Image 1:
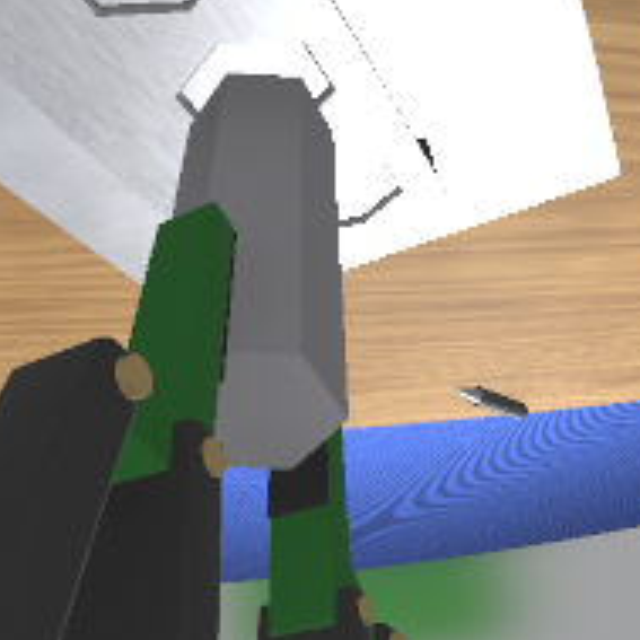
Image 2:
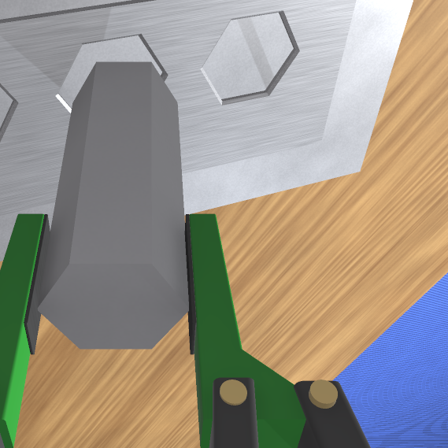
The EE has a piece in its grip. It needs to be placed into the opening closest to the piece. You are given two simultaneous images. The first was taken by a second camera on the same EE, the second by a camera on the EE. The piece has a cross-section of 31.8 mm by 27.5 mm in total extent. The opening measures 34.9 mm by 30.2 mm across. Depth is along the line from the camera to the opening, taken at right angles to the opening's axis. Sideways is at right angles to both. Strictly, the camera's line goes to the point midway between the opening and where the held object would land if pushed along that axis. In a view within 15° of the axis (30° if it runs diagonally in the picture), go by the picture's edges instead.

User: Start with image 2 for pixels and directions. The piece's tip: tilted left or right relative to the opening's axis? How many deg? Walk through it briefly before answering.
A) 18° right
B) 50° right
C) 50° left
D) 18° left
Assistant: Tip at [125, 102]
50 mm back along its center line: [118, 213]
If it were straight, that would be at [189, 209]
The difference has a component of 62.2 px left
At about 4.08 px/mm, that's 62.2 / 4.08 = 15.2 mm
Its back end leans asin(15.2 / 50) = 18° that way, so its tip points right
=> A
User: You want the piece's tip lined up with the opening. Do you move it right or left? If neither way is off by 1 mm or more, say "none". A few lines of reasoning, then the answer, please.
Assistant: Tip at [125, 102], opening at [113, 85]
Gap along the axis ≈ 10.3 mm
Pushed straight in, it lands at [114, 85]
Its miss has a component of 1.3 px right
Scale that way ≈ 3.19 px/mm
Offset = 1.3 / 3.19 = 0.4 mm
=> none
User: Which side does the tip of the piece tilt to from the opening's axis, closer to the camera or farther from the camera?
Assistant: farther
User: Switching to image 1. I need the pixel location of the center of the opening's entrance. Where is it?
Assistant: [256, 93]
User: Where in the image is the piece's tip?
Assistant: [261, 129]
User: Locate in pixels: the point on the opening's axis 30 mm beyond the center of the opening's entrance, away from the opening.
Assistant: [271, 201]
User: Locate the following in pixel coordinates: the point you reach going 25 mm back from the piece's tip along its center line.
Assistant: [256, 197]
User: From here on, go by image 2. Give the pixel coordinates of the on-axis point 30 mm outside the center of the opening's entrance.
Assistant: [145, 139]
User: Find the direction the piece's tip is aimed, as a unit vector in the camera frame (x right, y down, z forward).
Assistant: [0.00, -0.66, 0.75]
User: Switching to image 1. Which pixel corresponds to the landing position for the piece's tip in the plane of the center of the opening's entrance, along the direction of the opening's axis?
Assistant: [256, 94]
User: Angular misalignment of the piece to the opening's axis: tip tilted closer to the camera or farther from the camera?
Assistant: farther
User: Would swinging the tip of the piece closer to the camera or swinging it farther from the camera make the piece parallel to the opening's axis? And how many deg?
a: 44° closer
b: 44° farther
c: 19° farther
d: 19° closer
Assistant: d
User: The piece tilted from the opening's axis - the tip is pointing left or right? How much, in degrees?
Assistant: 6° right
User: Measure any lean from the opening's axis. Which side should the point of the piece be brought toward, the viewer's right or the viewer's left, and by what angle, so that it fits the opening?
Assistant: The viewer's left, 6°
